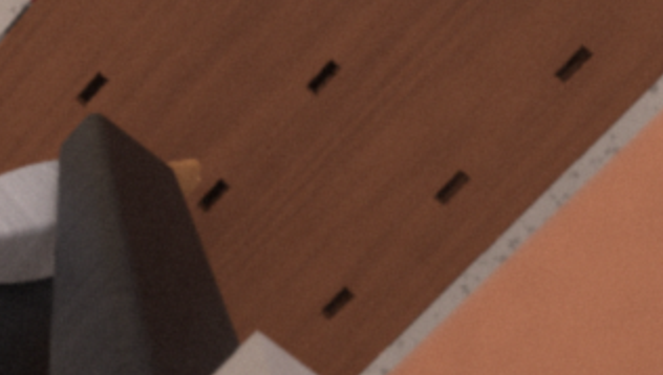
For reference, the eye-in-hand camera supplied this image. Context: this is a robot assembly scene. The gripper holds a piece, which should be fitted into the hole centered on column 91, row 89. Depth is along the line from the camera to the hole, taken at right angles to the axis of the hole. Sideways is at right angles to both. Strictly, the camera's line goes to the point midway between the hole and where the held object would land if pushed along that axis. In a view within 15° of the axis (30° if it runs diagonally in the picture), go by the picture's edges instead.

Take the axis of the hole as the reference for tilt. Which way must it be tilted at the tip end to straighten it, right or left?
left

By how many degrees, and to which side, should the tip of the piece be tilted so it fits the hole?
16° to the left

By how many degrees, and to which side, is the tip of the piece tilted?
16° to the right

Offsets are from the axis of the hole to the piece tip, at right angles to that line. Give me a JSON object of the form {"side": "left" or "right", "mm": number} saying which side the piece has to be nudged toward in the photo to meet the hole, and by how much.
{"side": "left", "mm": 17.2}

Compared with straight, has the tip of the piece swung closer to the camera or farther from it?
farther

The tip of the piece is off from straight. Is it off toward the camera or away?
away

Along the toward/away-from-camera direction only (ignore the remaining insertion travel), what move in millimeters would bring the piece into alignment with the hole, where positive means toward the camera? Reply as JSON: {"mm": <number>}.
{"mm": 6.1}
